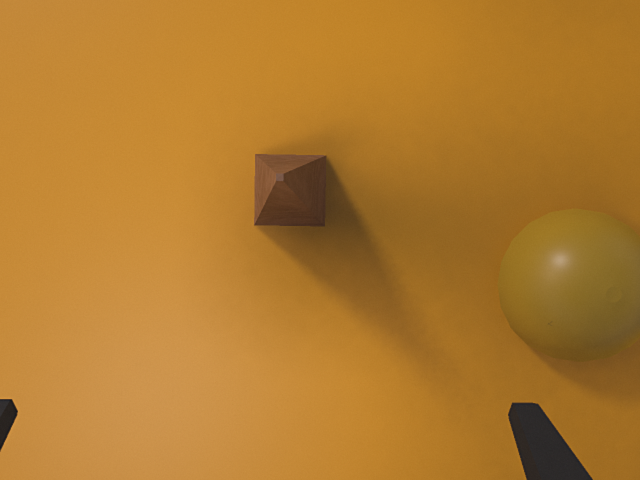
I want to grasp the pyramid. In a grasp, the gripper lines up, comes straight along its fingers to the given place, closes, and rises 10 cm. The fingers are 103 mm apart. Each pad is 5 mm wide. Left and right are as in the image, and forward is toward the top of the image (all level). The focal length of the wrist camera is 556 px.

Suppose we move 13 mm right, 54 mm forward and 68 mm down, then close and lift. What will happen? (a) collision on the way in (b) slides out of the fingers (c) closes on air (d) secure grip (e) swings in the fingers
d

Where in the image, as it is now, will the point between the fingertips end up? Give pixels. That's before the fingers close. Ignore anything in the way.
(320, 174)
